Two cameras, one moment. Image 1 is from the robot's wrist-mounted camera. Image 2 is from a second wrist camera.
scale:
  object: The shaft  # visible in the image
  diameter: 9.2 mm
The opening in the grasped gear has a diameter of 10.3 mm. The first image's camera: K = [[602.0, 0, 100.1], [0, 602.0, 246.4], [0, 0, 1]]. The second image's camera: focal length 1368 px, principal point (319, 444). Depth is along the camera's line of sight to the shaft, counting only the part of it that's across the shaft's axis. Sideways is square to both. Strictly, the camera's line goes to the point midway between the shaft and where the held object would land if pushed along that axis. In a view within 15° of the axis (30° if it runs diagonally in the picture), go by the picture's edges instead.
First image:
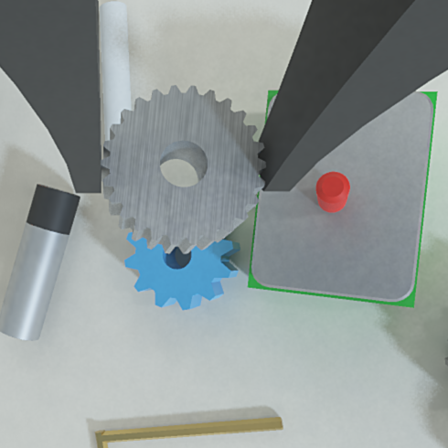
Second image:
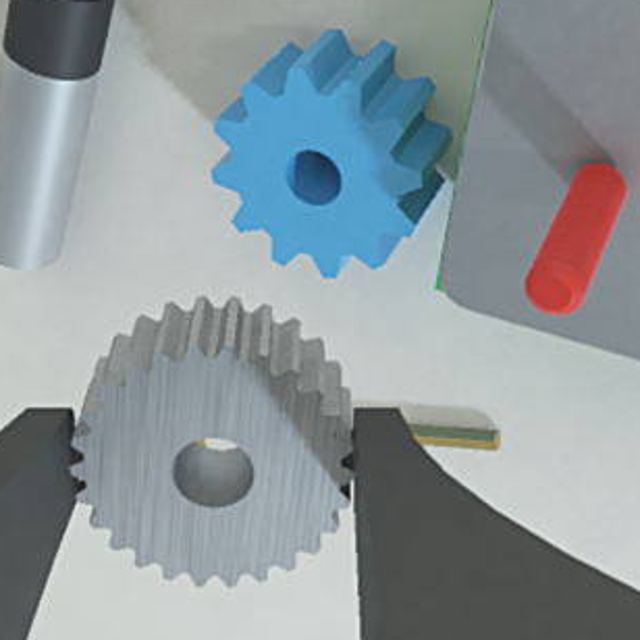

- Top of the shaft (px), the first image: (332, 186)
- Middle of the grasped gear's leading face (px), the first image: (176, 180)
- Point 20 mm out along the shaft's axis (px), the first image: (333, 177)
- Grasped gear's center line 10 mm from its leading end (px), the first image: (181, 168)
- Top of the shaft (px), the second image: (551, 294)
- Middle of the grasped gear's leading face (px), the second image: (220, 416)
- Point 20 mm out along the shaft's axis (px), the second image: (520, 364)
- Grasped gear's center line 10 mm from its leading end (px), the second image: (215, 455)
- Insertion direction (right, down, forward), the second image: [0.35, -0.57, 0.75]
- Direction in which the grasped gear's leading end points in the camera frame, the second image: [0.00, -0.52, 0.86]
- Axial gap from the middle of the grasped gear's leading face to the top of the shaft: 43.4 mm
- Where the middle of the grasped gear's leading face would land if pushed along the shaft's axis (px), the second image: (330, 262)
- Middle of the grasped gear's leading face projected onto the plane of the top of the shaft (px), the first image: (209, 198)
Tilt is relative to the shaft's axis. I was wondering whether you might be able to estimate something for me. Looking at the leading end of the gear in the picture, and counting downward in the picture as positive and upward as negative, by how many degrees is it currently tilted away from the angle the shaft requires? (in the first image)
+7°
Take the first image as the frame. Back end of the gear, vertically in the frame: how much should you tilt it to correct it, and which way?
7°, down
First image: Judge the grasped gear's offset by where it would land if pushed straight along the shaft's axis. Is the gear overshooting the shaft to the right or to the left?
left
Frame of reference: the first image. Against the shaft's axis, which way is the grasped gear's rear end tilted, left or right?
Right
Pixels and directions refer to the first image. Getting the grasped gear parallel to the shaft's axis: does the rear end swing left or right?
Left
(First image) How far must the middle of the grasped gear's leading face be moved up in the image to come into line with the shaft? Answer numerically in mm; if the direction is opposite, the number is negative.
1.9
